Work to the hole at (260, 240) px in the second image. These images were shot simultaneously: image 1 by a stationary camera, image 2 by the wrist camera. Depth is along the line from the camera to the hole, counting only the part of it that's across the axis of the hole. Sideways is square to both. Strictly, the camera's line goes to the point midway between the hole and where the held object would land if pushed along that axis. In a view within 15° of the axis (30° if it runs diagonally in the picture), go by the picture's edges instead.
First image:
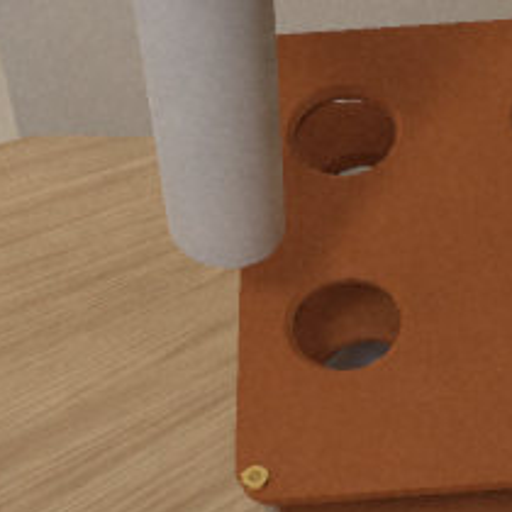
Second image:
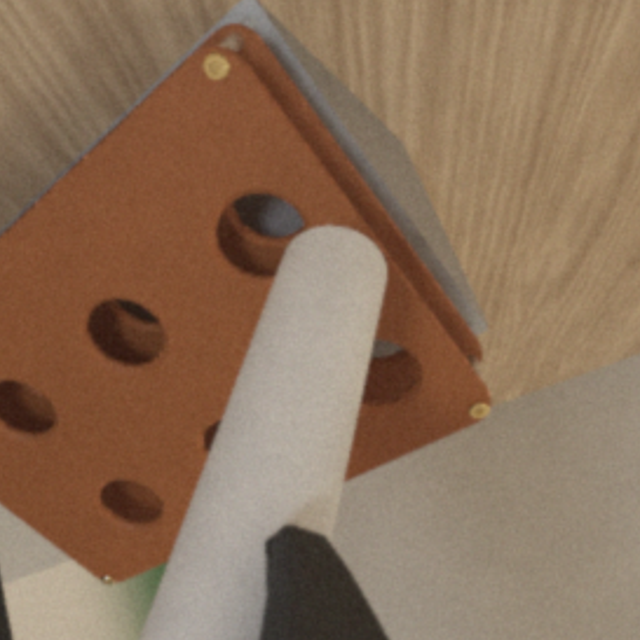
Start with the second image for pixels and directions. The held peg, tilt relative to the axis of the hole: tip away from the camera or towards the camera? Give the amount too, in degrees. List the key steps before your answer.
Tip at (334, 268)
50 mm back along its center line: (293, 409)
If it were straight, that would be at (320, 383)
The difference has a component of 34.0 px away from the camera
At about 3.79 px/mm, that's 34.0 / 3.79 = 9.0 mm
Its tail end leans asin(9.0 / 50) = 10° that way, so its tip points towards the camera
Final answer: towards, 10°
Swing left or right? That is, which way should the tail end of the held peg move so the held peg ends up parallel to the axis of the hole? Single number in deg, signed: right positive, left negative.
5
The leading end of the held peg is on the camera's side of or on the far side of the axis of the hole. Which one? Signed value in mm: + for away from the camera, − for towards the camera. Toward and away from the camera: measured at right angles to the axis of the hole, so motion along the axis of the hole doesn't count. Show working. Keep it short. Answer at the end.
The second image: tip at (334, 268), hole at (260, 240)
The first image: tip at (227, 226), hole at (345, 319)
Let g be the gap along the axis, d the offset away from the second image's camera, and s the offset to the right in the second image
s ≈ 21.8 mm
In the second image it looks 0.7 mm out along the axis: 0.45 g + 0.89 d - 0.1 s = 0.7
In the first image it looks -19.6 mm across the axis (right is positive): 0.9 d - 0.44 s = -19.6
Solving: g = 28.4 mm, d = -11.1 mm
Final answer: -11.1
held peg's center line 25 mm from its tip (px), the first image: (220, 151)
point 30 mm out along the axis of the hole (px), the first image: (322, 248)
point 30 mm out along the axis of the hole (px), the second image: (244, 290)
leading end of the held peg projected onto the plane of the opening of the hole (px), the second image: (340, 221)
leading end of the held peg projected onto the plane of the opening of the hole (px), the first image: (256, 295)
